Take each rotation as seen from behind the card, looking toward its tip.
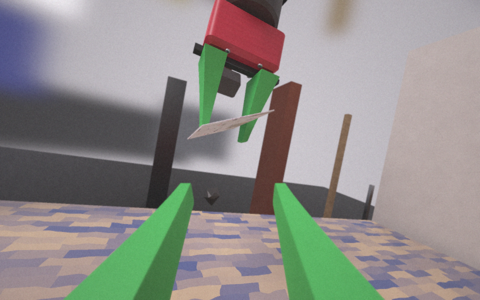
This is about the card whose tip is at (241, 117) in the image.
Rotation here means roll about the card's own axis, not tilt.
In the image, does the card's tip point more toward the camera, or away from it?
toward
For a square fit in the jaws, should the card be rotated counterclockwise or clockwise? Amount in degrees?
28° counterclockwise
